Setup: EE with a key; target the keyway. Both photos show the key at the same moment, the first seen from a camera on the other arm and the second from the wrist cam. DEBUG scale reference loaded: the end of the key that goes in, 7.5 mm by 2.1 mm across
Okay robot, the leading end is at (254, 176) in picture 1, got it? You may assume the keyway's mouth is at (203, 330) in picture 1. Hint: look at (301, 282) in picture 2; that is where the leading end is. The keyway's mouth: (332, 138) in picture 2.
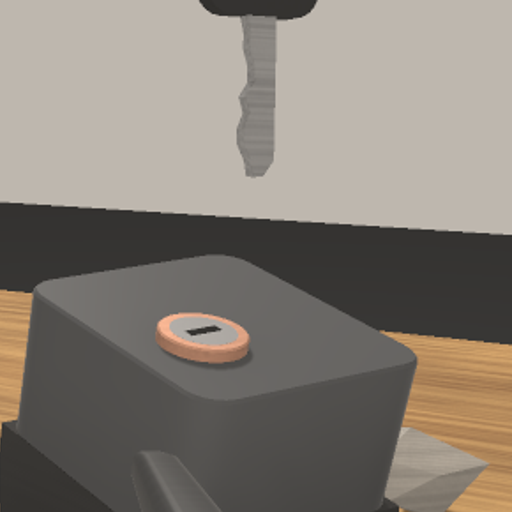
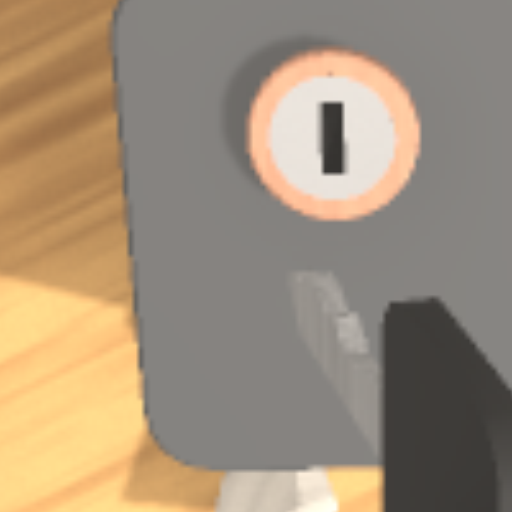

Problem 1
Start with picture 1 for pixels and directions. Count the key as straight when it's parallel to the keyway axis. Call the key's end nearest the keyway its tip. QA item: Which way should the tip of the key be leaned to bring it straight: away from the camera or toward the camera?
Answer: The tip should be leaned 19° away from the camera.

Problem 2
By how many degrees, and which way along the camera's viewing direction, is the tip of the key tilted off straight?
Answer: 19° toward the camera

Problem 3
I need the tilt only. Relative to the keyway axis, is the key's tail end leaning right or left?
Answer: left

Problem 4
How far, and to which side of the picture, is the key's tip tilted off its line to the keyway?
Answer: 9° to the right

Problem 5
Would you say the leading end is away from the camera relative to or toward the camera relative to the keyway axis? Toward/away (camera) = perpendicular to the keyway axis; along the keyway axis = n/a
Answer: away

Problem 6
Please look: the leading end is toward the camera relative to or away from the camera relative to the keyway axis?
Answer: away

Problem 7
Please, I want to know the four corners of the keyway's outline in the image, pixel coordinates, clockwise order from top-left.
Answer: (183, 331), (214, 325), (223, 330), (191, 336)

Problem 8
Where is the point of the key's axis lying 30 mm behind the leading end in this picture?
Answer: (257, 13)

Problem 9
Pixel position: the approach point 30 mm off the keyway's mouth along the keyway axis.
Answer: (229, 185)

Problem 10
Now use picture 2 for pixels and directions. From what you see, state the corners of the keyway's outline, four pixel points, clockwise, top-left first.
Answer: (318, 102), (342, 101), (345, 174), (322, 174)

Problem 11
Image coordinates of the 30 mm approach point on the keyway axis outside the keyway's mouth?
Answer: (307, 224)

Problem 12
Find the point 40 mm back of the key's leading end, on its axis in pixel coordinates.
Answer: (440, 490)

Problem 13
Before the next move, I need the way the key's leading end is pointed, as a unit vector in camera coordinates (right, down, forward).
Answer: [-0.33, -0.49, 0.80]

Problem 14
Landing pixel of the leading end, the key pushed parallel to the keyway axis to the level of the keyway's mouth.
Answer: (327, 185)

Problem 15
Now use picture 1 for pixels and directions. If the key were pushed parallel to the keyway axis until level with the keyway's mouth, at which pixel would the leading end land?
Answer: (226, 328)
